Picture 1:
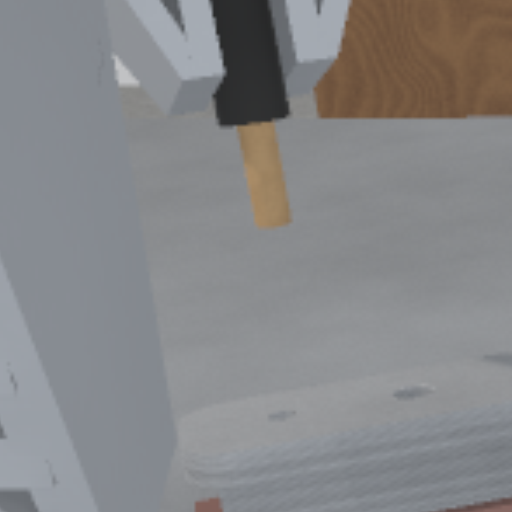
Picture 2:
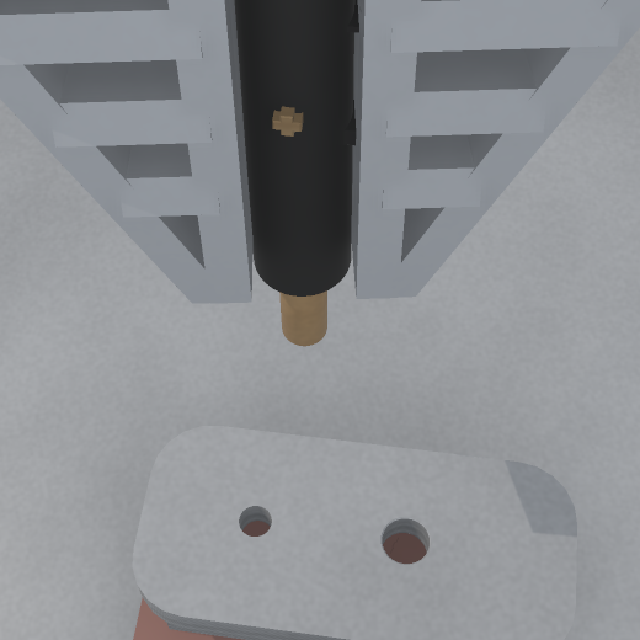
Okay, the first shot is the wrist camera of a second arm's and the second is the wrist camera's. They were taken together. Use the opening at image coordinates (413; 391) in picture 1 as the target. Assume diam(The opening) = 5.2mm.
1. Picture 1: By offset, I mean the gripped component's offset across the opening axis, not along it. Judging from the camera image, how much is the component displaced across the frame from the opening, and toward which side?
13.8 mm toward the left
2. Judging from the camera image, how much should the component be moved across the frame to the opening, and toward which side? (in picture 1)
13.8 mm toward the right
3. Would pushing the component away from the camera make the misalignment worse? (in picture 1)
Yes
